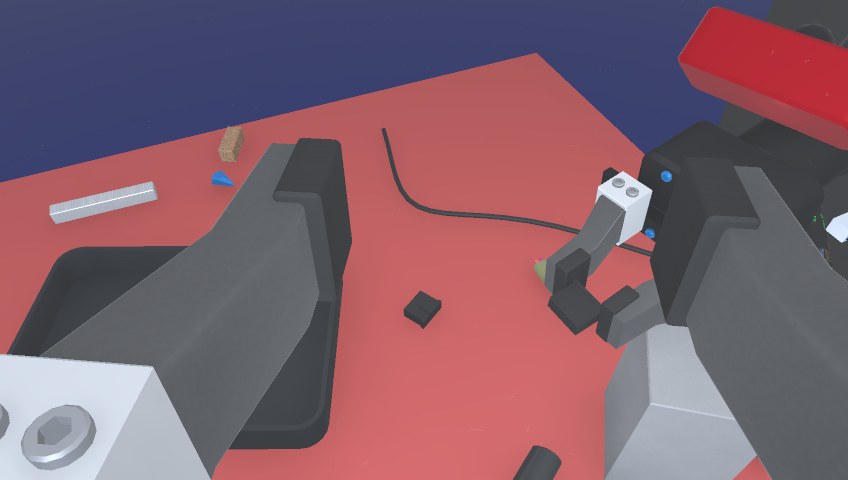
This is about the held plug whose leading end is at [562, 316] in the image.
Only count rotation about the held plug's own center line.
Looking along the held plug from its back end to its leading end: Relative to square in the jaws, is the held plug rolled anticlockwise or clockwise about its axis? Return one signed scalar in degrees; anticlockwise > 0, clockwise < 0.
6
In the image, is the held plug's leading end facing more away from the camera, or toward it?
toward
